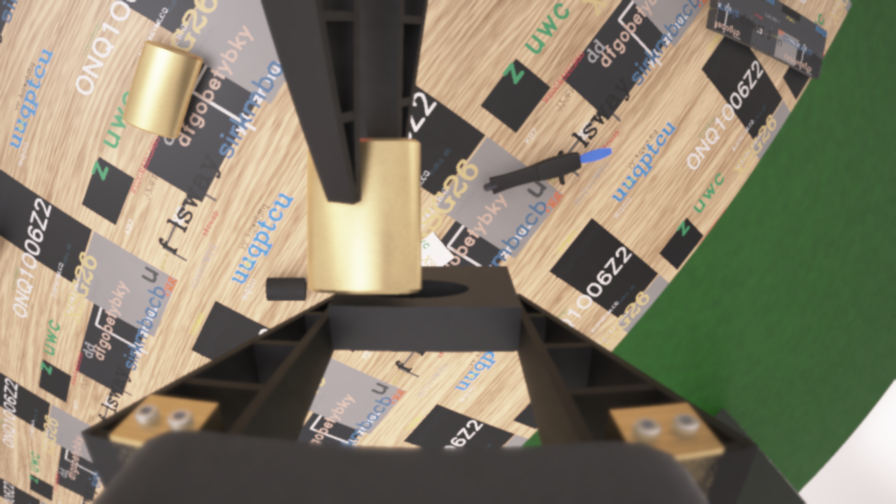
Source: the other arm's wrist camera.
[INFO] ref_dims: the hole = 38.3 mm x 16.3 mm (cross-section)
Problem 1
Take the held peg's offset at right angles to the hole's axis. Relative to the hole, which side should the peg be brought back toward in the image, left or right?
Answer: Right
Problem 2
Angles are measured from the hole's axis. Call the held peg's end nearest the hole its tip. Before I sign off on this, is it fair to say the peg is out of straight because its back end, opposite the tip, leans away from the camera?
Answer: Yes
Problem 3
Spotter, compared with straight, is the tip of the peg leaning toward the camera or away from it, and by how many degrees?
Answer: Toward the camera, 17°
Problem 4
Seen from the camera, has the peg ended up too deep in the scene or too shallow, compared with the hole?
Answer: Too shallow
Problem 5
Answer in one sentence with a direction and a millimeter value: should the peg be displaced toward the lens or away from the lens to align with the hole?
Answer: It should be displaced 8.3 mm away from the lens.
